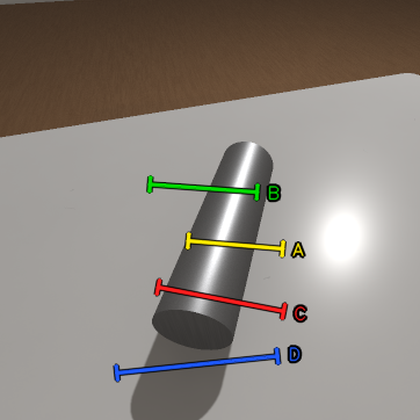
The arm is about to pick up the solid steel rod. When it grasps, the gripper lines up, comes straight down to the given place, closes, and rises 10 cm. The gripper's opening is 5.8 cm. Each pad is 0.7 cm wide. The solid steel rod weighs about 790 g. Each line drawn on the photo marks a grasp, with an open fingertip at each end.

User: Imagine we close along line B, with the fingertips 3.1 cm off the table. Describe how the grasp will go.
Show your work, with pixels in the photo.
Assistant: Open fingertips: (150, 184) and (257, 192)
Way in: clear.
The fingers overlap it by 0.2 cm from their tips.
They only catch its edge, so the first finger pushes it aside.
Answer: A finger catches its edge, and pushes it aside.
